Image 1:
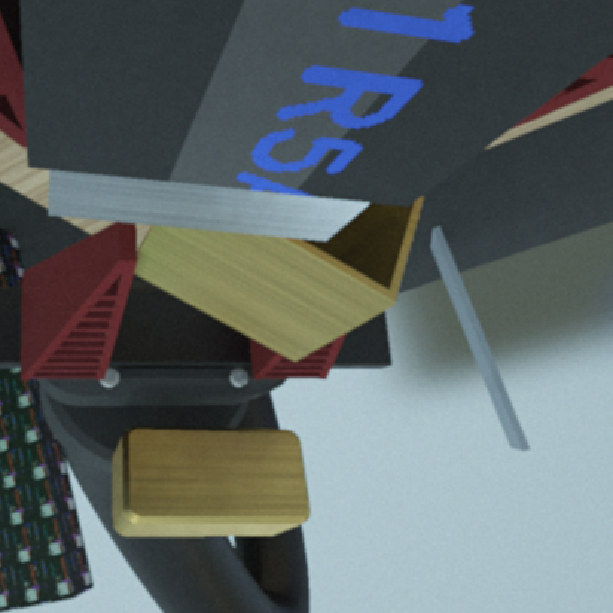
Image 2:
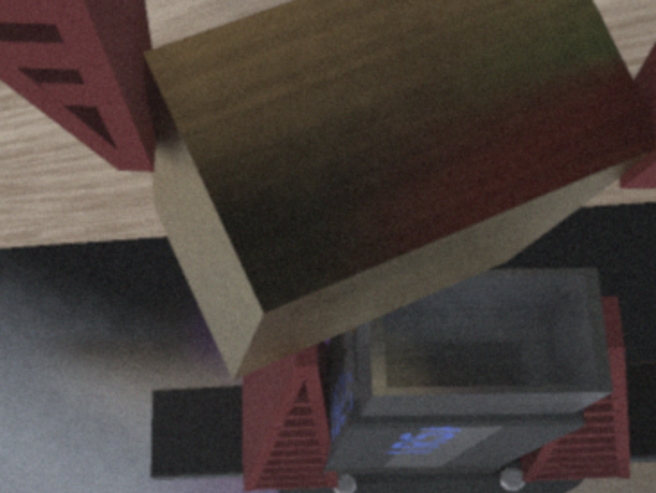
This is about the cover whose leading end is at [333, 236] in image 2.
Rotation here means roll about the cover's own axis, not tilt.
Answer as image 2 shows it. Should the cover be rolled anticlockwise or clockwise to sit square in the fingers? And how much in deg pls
27° clockwise

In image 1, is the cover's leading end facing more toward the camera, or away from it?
toward

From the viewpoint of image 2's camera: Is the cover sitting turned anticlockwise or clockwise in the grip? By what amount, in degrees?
27° anticlockwise
